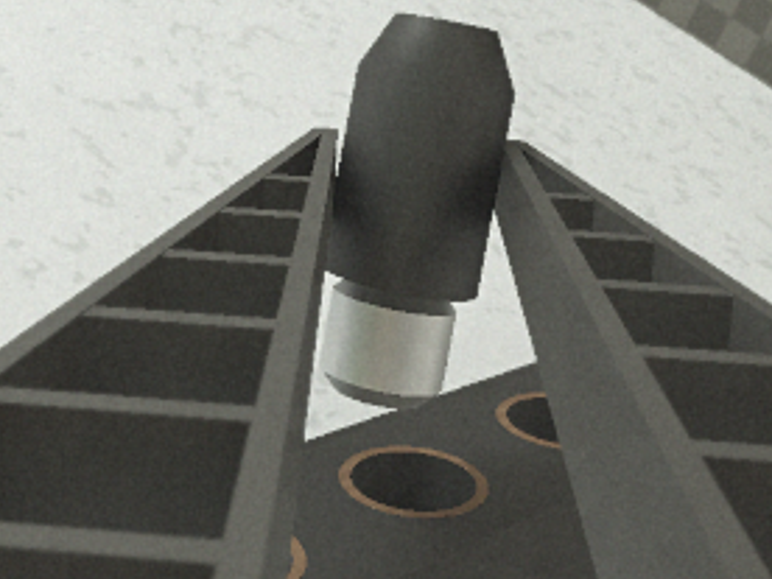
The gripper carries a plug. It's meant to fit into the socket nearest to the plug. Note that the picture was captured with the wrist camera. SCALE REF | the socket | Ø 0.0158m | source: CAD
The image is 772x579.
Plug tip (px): [376, 394]
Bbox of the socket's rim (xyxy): [350, 451, 476, 512]
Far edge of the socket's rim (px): [414, 452]
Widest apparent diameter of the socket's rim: 127 px
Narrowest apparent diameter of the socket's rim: 59 px
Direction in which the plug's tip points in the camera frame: [-0.19, 0.98, -0.01]
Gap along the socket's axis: 12.5 mm
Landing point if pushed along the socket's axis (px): [370, 492]
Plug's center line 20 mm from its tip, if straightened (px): [386, 233]
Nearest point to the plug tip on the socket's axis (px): [419, 385]
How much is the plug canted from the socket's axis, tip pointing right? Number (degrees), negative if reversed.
-6.9
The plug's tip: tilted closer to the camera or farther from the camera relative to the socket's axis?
Closer
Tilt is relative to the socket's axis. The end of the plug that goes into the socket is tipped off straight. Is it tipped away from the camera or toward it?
toward
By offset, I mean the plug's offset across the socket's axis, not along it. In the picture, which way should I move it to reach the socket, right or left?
right
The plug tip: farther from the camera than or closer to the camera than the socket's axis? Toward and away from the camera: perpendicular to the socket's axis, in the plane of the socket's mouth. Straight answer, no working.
Closer
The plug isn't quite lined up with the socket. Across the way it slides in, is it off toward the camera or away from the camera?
toward
